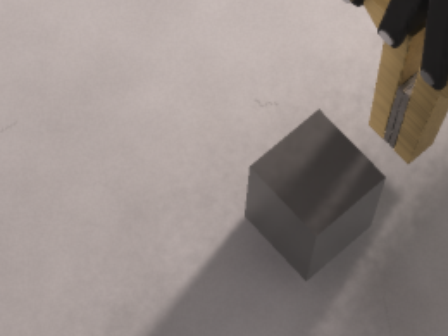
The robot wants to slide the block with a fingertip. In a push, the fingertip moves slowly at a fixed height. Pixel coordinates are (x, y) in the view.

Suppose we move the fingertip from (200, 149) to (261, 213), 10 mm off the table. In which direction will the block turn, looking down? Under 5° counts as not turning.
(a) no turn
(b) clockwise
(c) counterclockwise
c
